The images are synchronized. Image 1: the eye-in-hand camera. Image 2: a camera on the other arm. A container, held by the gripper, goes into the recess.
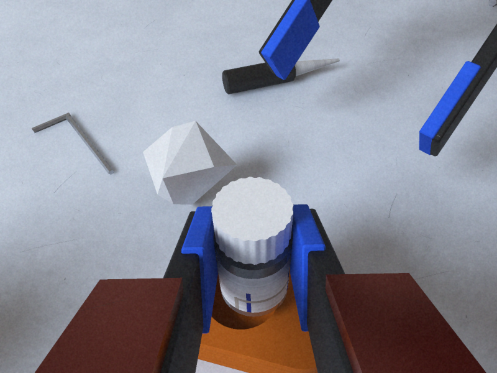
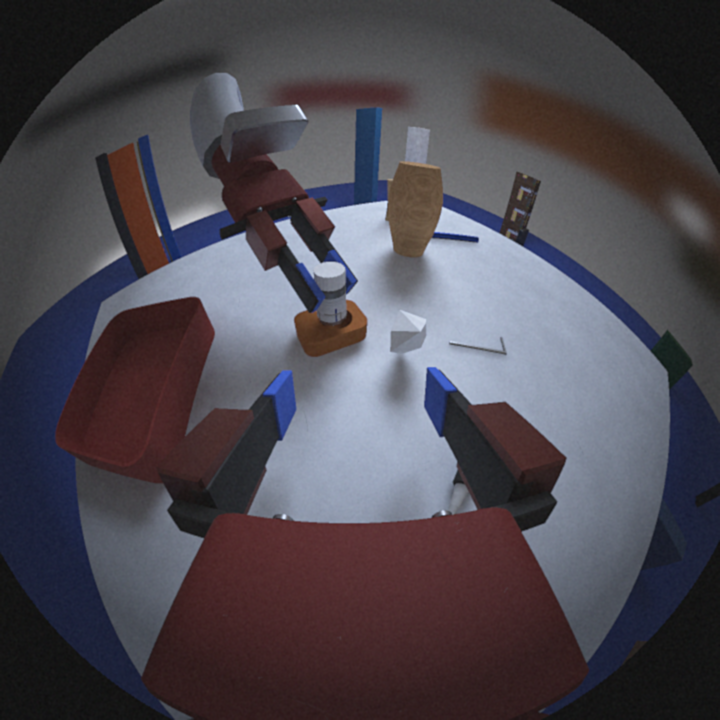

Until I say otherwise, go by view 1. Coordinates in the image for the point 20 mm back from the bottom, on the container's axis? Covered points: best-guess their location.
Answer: [253, 258]
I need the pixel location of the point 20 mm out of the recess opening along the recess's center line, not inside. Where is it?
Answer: [239, 264]
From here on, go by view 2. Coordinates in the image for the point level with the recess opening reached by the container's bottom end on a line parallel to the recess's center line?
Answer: [332, 320]
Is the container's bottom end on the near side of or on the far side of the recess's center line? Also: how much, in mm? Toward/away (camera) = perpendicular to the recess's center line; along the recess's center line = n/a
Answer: near side, 3 mm
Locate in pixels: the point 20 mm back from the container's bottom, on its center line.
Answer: [330, 298]
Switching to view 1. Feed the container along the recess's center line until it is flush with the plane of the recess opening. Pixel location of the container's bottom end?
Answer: [254, 291]
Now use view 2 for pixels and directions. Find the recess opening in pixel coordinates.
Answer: [336, 317]
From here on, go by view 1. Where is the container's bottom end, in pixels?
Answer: [254, 287]
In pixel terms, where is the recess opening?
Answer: [241, 292]
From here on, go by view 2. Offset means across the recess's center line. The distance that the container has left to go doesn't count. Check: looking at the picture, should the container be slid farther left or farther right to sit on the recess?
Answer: Farther right
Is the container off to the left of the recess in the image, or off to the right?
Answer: It's off to the left.
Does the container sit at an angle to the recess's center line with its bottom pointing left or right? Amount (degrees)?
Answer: 0°
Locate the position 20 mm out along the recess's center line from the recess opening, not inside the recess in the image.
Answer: [335, 299]
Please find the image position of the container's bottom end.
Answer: [331, 317]
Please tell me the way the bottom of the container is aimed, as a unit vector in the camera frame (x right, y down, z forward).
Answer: [-0.02, 0.64, 0.77]
